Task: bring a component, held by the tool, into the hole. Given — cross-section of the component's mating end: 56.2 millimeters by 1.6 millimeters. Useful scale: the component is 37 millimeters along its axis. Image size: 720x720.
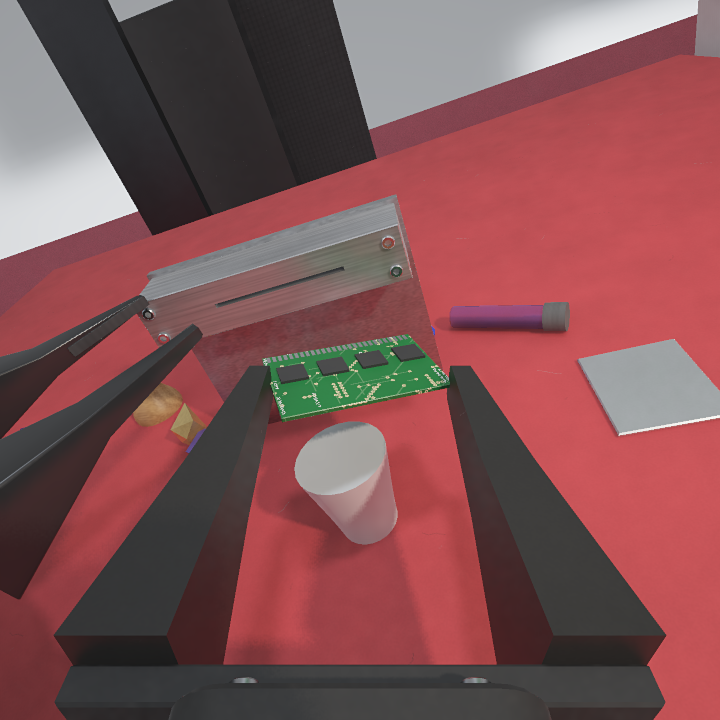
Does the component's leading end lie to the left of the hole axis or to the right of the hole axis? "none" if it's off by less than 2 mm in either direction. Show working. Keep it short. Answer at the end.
Leading end at x=337, y=347, hole at x=278, y=287
Gap along the axis ≈ 28.9 mm
Pushed straight in, it lands at x=340, y=309
Its miss has a component of 64.4 px right
Scale that way ≈ 2.43 px/mm
Offset = 64.4 / 2.43 = 26.5 mm
Answer: Right
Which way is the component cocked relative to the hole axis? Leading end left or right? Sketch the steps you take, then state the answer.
Leading end at x=337, y=347
30 mm back along its center line: x=364, y=389
If it were straight, that would be at x=335, y=398
The difference has a component of 26.6 px right
At about 3.09 px/mm, that's 26.6 / 3.09 = 8.6 mm
Its back end leans asin(8.6 / 30) = 17° that way, so its leading end points left
Answer: Left
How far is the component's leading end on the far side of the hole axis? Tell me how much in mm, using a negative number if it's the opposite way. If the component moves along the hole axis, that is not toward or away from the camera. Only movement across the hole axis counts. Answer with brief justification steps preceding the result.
Leading end at x=337, y=347, hole at x=278, y=287
Gap along the axis ≈ 28.9 mm
Pushed straight in, it lands at x=340, y=309
Its miss has a component of 10.8 px to the far side
Scale that way ≈ 2.14 px/mm
Offset = 10.8 / 2.14 = 5.0 mm
Answer: +5.0
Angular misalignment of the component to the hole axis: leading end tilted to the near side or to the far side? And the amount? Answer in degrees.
9 degrees to the far side
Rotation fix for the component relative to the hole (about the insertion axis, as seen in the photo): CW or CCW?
CCW
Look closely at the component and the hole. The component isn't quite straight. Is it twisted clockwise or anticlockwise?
clockwise
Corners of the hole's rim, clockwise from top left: x=215, y=303, x=342, y=266, x=343, y=270, x=217, y=307
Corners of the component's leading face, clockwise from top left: x=264, y=358, x=405, y=334, x=405, y=337, x=264, y=361
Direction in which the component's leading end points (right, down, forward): [-0.32, -0.47, 0.82]
